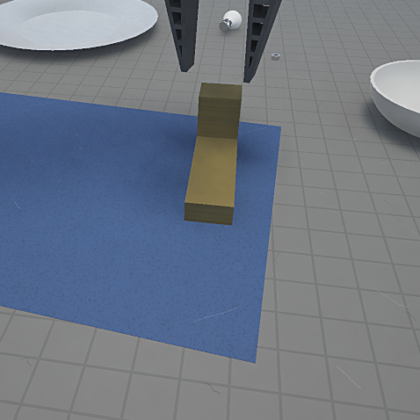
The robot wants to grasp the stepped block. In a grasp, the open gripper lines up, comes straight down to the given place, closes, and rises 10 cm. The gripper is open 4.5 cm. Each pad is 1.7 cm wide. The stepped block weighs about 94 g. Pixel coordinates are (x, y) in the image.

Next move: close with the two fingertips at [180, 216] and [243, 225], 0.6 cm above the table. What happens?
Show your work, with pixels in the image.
Way in: clear.
The fingers overlap it by 1.1 cm from their tips.
Width at the pads: 3.4 cm
Once gripped, the pads press on it head-on.
Weight: about 94 g
Center of mass: [215, 147], 7.3 cm horizontally from the middle of where it's gripped
The pads can hold that.
Answer: It's held firmly, and lifts cleanly.
